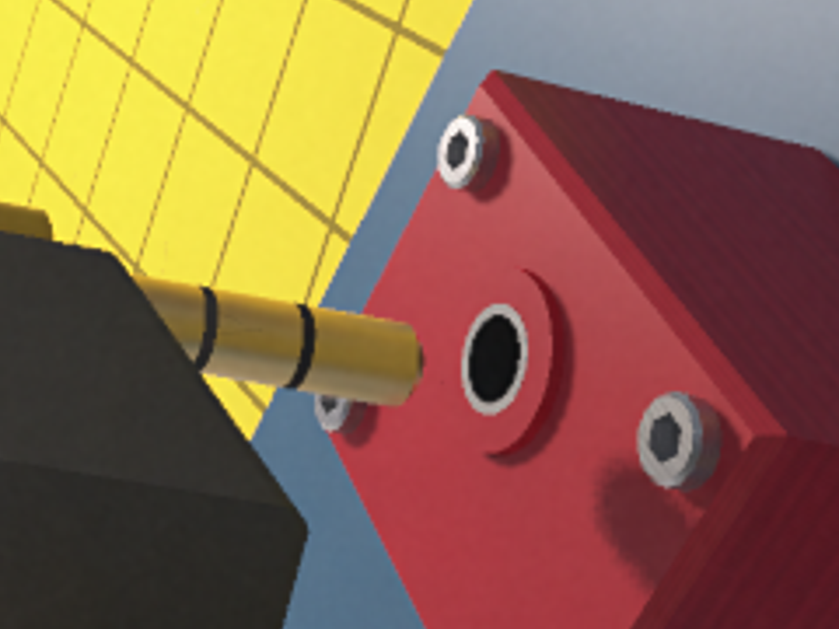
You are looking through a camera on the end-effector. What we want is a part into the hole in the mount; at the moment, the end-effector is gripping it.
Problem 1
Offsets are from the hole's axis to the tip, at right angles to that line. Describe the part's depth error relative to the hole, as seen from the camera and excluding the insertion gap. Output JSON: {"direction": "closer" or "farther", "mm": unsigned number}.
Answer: {"direction": "closer", "mm": 2}
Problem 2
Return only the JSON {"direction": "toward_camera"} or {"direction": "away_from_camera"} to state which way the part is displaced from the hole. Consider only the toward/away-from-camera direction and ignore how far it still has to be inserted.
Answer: {"direction": "toward_camera"}
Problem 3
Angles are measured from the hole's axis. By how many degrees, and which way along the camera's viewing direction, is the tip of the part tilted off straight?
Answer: 6° toward the camera
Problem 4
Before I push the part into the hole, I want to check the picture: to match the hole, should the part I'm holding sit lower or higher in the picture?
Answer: higher
